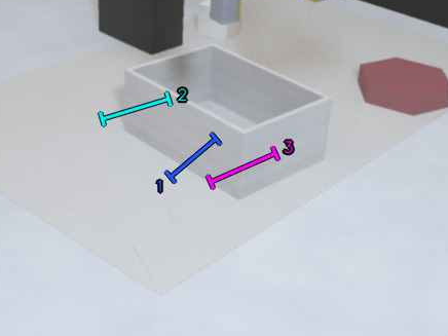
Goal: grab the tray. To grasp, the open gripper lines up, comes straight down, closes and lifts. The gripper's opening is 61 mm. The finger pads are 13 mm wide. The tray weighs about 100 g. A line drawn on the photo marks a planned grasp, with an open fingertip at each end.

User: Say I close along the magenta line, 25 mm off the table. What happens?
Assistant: A finger hits the tray on the way in.
